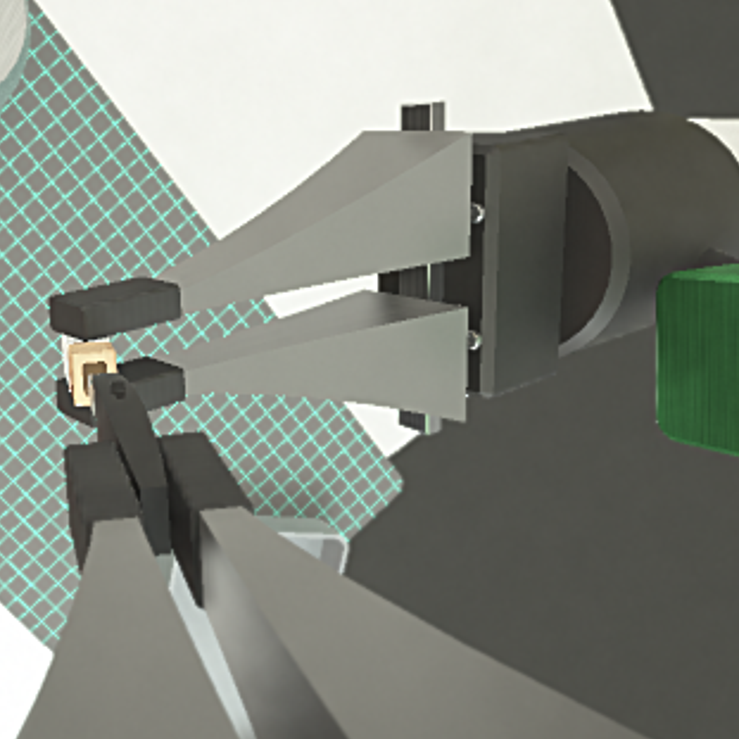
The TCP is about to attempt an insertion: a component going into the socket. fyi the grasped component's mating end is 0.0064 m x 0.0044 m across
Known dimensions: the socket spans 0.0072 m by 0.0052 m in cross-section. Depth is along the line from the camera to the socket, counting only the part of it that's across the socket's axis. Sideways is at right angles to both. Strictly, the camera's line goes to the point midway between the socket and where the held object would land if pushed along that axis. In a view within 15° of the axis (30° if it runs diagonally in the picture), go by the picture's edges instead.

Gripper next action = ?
It's lined up and straight, so slide it straight in.

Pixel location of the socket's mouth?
[95, 378]

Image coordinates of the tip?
[99, 388]

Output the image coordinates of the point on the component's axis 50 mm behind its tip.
[142, 490]

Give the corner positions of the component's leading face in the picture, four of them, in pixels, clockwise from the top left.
[87, 374], [109, 372], [111, 402], [89, 404]

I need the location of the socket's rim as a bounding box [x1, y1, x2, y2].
[81, 360, 109, 396]

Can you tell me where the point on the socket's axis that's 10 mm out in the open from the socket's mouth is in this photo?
[101, 394]

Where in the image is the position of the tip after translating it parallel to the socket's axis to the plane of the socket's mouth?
[95, 378]
